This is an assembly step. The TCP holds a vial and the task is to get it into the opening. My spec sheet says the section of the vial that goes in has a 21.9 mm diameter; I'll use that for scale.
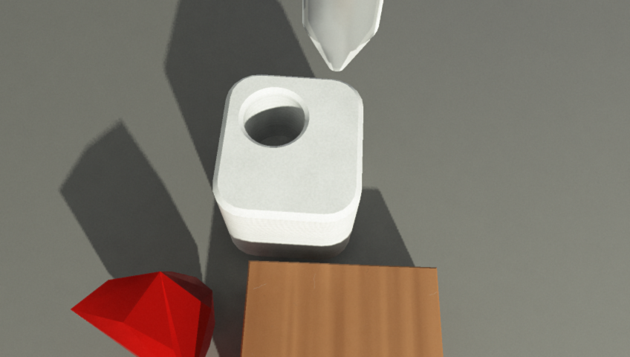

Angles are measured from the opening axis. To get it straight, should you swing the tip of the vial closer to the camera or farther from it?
farther
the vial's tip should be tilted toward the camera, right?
no
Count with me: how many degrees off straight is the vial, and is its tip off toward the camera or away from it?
2 degrees, toward the camera.
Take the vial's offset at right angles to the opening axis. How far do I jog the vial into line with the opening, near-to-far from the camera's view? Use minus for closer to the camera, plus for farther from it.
-3 mm
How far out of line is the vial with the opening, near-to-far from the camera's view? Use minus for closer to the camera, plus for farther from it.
+3 mm
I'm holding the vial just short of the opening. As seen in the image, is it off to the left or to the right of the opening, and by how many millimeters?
To the right, 21 mm
